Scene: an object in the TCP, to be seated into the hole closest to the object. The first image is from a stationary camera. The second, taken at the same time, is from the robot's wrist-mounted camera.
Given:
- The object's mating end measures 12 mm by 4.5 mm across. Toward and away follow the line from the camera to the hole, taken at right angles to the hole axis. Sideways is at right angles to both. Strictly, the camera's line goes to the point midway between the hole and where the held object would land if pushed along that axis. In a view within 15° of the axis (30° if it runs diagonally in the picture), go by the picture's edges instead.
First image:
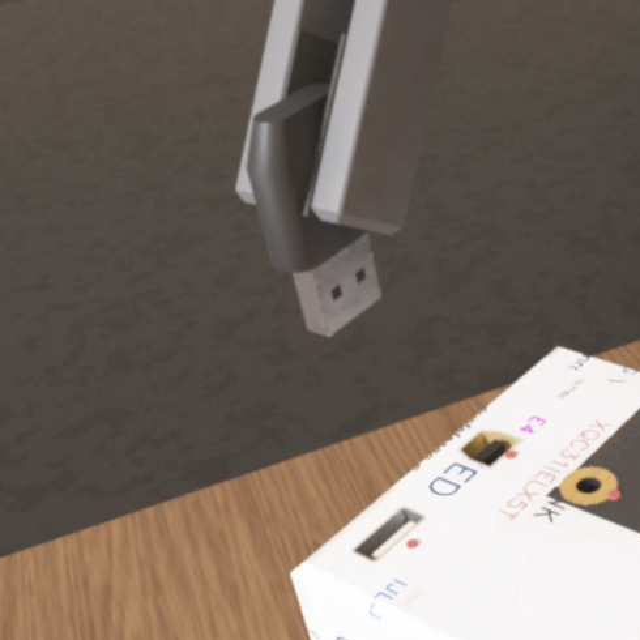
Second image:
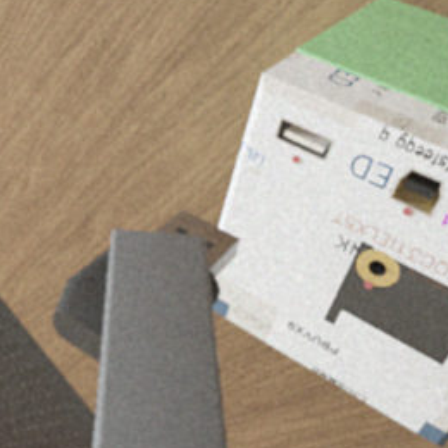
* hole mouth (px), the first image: (389, 533)
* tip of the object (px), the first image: (345, 314)
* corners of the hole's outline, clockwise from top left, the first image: (353, 551), (402, 507), (424, 517), (374, 561)
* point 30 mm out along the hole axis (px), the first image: (352, 387)
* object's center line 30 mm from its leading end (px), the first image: (299, 125)
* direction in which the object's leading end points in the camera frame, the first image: [0.15, 0.83, 0.54]
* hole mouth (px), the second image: (303, 139)
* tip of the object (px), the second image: (209, 232)
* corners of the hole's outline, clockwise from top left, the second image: (281, 118), (332, 141), (325, 160), (275, 137)
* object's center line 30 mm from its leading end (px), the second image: (102, 328)
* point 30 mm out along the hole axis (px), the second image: (239, 195)
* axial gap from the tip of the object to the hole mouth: 42.8 mm
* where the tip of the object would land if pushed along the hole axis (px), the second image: (306, 145)
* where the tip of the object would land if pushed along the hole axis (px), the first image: (398, 531)
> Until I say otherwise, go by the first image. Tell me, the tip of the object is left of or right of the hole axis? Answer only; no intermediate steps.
right
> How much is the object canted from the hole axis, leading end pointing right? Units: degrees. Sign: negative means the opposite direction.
0
